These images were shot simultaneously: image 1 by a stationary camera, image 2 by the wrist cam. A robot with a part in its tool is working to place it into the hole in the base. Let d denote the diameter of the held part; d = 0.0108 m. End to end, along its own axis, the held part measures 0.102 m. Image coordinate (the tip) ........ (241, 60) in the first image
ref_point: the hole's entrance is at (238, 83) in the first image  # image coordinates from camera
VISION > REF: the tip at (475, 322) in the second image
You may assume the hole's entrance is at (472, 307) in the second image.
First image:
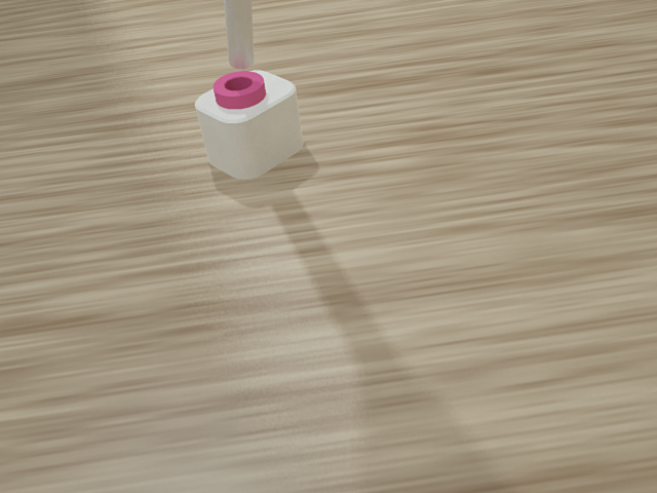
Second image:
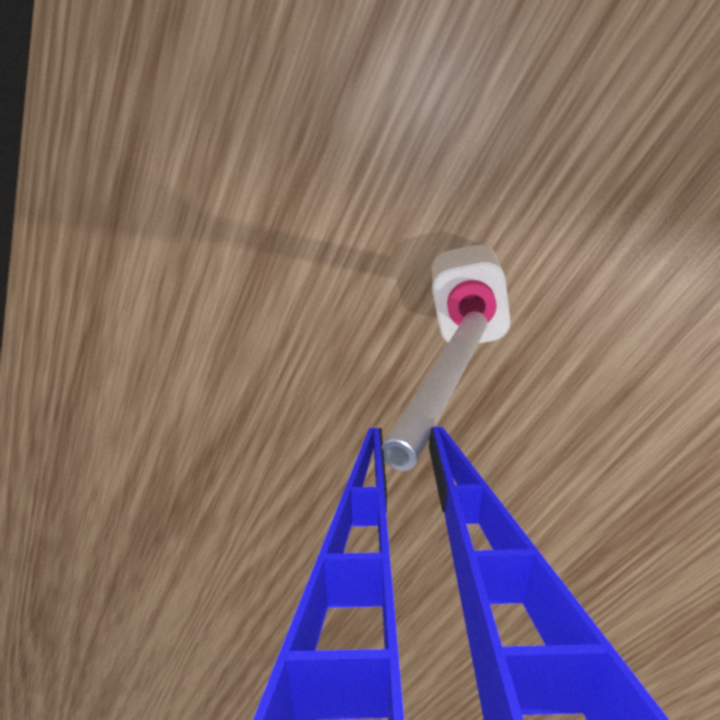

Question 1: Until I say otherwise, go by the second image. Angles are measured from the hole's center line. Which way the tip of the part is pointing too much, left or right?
It points too much to the right.
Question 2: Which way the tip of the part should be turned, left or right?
It should be turned to the left.
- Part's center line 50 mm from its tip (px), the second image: (446, 373)
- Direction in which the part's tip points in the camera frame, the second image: [0.40, -0.43, 0.81]
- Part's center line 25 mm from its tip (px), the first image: (238, 12)
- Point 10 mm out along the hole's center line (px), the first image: (234, 62)
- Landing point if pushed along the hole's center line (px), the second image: (473, 314)
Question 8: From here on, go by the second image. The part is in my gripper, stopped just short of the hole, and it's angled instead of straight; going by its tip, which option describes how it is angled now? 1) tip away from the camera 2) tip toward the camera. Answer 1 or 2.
1
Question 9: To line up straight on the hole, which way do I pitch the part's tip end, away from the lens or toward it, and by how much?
Toward the lens, 6°
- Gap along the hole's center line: 8.9 mm
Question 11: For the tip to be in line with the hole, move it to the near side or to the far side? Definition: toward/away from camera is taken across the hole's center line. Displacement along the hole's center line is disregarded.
Near side
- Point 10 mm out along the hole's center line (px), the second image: (473, 316)
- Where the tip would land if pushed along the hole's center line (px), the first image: (244, 79)
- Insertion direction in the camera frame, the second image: [0.12, -0.48, 0.87]
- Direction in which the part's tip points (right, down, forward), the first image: [-0.06, 0.56, 0.83]
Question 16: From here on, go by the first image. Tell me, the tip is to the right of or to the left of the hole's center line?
Right
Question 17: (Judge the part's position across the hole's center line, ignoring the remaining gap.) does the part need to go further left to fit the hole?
yes
